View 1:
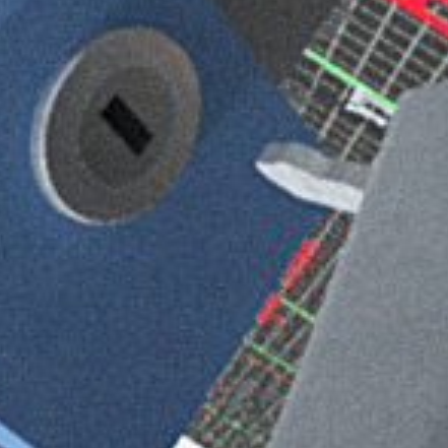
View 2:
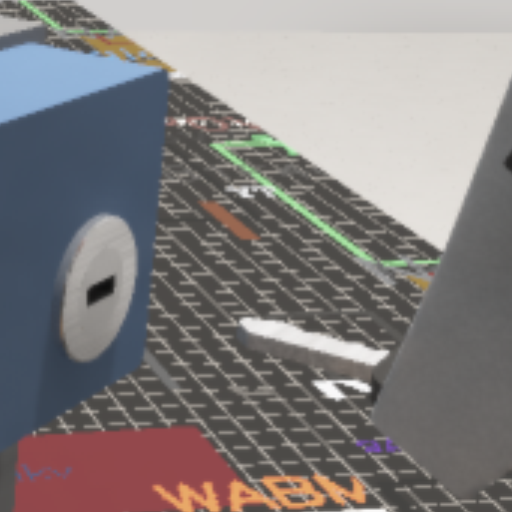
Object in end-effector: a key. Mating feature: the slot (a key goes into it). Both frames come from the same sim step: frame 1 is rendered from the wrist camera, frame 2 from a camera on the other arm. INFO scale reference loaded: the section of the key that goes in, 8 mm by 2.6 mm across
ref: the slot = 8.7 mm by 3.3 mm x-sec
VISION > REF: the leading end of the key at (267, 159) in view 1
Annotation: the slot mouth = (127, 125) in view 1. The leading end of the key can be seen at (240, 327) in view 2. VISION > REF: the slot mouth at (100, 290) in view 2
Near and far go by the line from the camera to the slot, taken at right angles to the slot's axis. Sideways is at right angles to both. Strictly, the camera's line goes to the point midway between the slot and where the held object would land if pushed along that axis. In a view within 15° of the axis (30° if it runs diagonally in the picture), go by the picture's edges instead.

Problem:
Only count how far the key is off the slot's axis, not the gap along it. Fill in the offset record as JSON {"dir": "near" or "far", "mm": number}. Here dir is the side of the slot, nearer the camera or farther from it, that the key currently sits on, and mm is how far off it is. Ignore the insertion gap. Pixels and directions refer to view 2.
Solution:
{"dir": "far", "mm": 1}
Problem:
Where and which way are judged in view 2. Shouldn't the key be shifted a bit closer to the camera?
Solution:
Yes
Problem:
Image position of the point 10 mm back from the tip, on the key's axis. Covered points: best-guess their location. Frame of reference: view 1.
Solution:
(335, 178)
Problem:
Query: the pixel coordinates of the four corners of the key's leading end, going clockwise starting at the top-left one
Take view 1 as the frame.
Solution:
(268, 143), (278, 155), (265, 175), (255, 163)
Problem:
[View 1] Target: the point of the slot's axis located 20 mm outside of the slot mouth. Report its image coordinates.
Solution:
(245, 159)
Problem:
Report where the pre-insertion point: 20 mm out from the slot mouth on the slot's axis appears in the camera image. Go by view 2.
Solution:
(215, 321)
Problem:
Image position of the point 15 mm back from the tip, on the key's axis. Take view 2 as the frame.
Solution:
(333, 352)
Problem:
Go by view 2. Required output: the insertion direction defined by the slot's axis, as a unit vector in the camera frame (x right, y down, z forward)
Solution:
[-0.84, -0.23, 0.48]
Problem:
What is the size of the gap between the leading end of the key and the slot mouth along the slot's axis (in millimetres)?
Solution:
24
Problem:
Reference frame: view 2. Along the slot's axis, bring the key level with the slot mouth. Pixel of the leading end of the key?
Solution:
(103, 290)
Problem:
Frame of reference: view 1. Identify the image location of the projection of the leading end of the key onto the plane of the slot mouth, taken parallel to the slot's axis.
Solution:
(124, 119)
